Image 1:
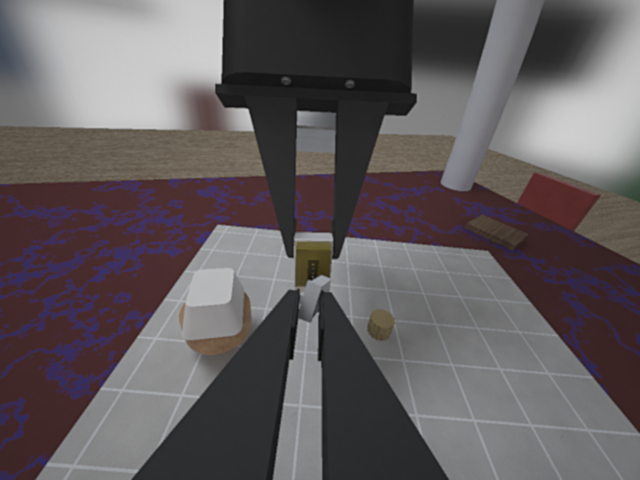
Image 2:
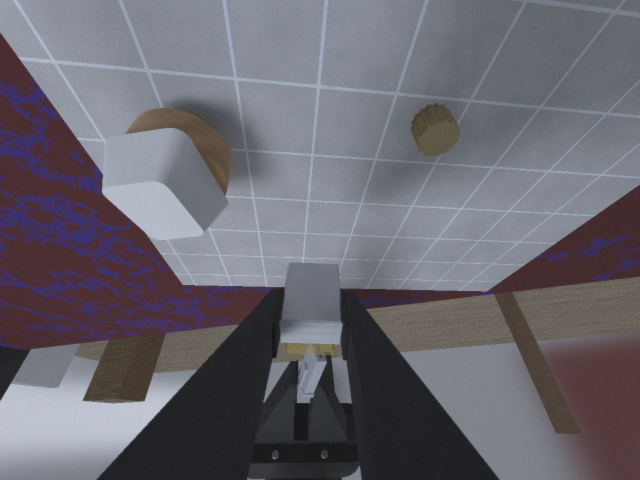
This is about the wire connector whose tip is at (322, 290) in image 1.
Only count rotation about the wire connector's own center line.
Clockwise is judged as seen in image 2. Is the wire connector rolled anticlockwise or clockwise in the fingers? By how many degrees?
anticlockwise, 13.2 deg
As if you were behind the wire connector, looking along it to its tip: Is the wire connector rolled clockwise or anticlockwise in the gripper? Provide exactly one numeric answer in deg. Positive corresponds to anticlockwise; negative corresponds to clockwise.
-13.2
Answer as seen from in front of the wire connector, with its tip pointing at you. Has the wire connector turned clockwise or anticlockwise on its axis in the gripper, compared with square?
anticlockwise
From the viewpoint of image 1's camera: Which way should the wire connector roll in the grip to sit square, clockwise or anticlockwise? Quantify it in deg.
anticlockwise, 13.2 deg
